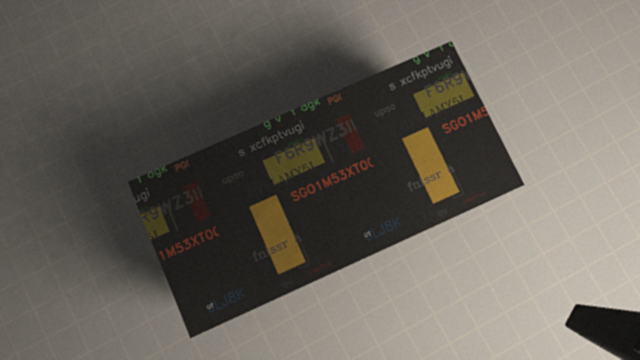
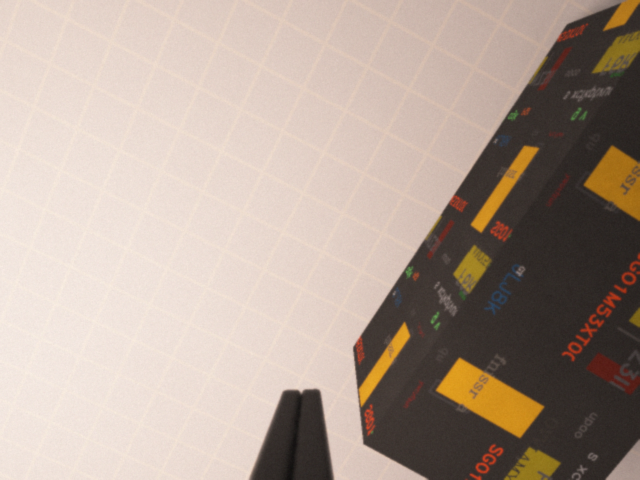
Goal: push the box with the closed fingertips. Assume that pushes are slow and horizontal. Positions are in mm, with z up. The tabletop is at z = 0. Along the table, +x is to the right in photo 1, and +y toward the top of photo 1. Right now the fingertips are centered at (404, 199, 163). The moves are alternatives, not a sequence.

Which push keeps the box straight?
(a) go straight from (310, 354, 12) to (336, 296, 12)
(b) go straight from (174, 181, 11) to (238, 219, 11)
(b)

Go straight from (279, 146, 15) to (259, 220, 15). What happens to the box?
It slides, and turns clockwise by about 20° (seen from above).

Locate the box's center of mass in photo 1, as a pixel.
(325, 190)

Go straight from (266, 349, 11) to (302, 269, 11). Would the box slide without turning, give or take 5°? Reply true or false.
true

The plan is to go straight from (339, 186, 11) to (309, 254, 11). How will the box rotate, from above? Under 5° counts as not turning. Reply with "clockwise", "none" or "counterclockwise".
none

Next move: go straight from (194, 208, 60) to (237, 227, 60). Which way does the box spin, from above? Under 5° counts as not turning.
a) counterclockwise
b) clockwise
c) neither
c

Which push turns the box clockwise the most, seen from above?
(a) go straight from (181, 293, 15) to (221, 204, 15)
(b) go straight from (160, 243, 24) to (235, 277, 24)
(b)
